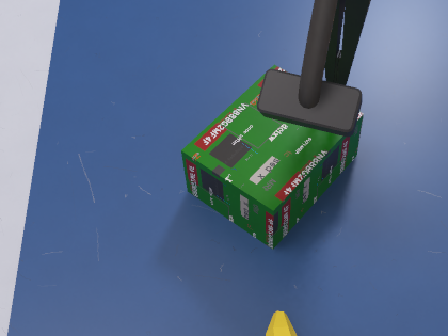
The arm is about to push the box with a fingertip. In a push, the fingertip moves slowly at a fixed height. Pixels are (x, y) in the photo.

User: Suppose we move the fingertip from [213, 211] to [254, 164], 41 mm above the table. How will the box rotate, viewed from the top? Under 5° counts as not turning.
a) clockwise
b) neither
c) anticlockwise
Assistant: b
